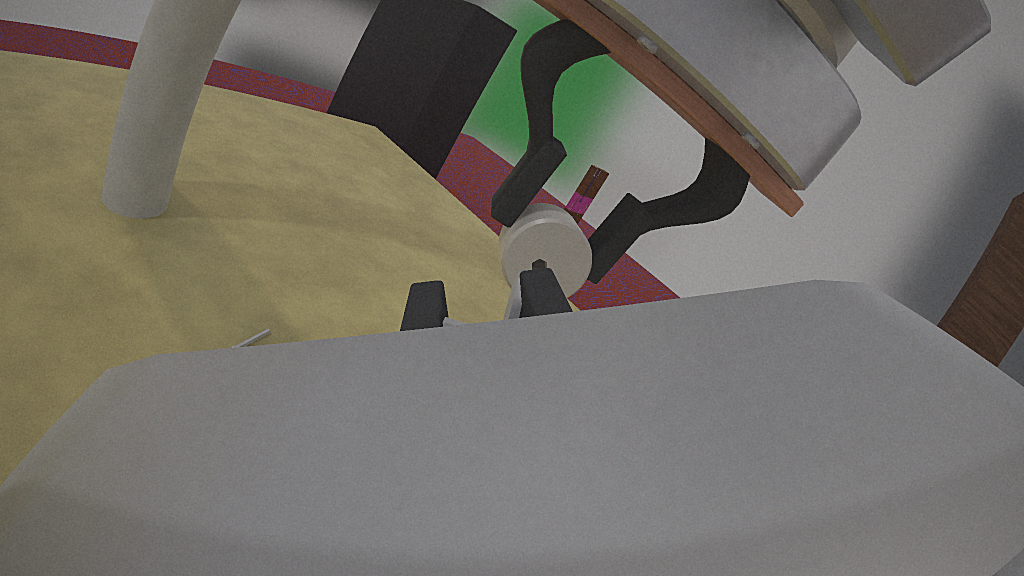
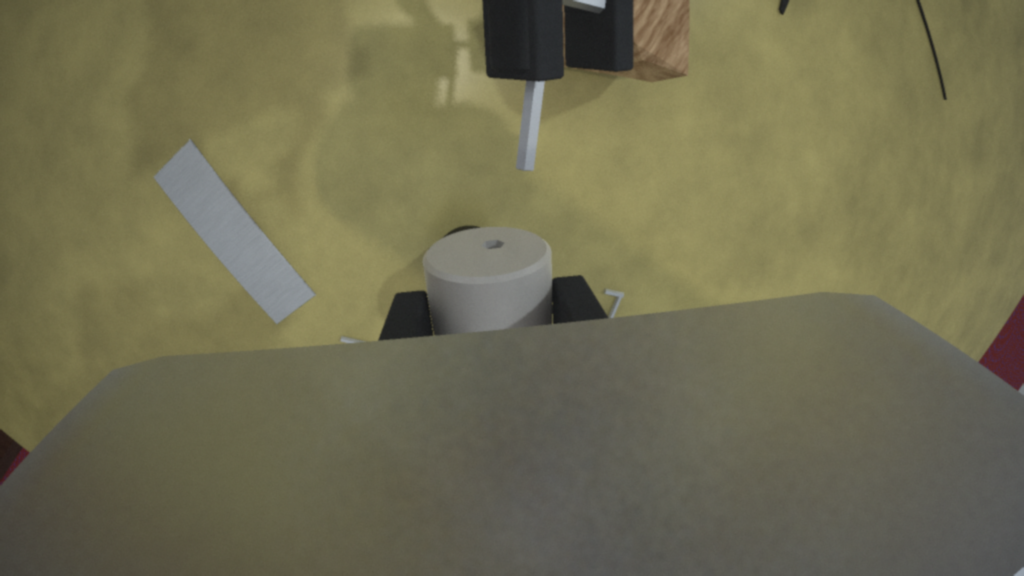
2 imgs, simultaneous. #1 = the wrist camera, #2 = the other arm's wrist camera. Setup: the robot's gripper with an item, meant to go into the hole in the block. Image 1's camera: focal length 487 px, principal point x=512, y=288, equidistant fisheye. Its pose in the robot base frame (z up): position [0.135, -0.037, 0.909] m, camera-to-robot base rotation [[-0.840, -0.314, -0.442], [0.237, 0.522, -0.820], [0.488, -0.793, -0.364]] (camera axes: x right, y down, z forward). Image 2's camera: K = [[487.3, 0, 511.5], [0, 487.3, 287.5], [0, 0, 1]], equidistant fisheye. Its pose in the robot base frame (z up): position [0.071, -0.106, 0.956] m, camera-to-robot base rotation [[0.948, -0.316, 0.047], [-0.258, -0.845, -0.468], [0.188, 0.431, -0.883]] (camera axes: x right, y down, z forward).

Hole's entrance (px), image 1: x=539, y=266
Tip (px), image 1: x=523, y=276
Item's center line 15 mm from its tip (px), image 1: x=516, y=303
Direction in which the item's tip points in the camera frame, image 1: [0.10, -0.38, 0.92]
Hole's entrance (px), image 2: x=492, y=244
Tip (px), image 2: x=524, y=169
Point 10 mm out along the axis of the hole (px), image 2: x=489, y=193
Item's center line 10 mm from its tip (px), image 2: x=531, y=114
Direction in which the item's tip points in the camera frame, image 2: [-0.11, 0.91, 0.40]
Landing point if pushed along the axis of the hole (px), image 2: x=527, y=240
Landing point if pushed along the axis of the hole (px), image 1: x=517, y=254
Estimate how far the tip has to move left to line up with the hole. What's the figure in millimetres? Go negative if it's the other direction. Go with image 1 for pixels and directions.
-4.5
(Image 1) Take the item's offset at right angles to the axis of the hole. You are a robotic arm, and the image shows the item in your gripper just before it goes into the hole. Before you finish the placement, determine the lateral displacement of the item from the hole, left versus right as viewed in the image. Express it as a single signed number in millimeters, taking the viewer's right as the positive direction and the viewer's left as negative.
-4.5 mm
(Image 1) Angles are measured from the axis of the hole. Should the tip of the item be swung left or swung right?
It should be swung left.
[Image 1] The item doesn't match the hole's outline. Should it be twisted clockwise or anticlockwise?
clockwise
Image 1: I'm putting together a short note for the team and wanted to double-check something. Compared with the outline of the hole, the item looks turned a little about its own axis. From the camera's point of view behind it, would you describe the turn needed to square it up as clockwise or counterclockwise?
Clockwise
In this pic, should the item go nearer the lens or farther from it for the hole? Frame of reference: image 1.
Farther
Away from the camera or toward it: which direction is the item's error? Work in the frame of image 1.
Toward the camera.
